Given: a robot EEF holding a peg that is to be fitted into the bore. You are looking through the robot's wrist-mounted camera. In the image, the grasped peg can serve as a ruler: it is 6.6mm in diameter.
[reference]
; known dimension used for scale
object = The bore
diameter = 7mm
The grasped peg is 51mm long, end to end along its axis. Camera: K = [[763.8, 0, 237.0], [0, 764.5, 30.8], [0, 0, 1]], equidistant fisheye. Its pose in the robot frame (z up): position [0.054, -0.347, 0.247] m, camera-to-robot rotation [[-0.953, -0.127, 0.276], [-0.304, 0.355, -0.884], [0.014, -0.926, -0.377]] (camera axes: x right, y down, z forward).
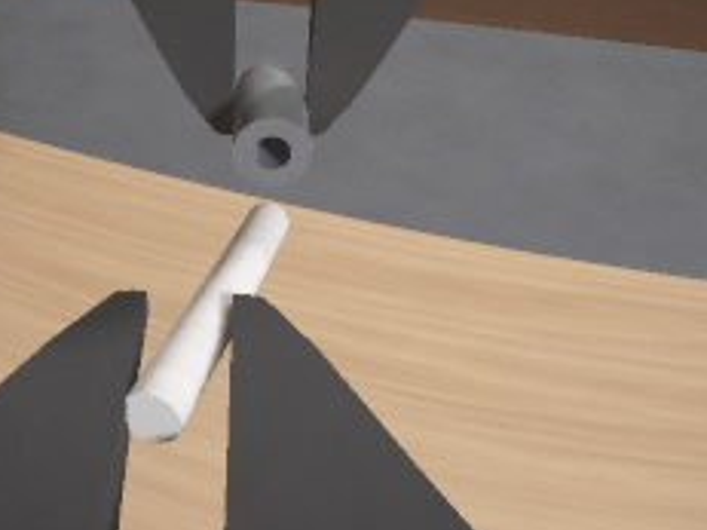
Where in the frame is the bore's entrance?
(272, 153)
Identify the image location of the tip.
(268, 221)
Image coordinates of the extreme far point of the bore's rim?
(272, 169)
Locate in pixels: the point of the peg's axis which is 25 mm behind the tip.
(222, 299)
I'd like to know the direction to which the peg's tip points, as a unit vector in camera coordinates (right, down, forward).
[0.27, -0.18, 0.95]
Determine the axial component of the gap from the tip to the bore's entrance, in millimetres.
21.9 mm
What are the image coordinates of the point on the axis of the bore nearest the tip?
(275, 222)
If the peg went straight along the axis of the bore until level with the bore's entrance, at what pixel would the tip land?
(265, 152)
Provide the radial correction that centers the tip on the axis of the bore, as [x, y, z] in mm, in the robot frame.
[-1.1, -0.3, -0.2]
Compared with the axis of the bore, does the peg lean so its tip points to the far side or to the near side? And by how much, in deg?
far side, 11 degrees
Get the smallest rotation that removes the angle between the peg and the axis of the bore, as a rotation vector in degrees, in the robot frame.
[-9, -3, 15]
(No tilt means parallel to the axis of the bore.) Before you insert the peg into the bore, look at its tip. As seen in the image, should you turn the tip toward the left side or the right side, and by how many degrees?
The left side, 14 degrees
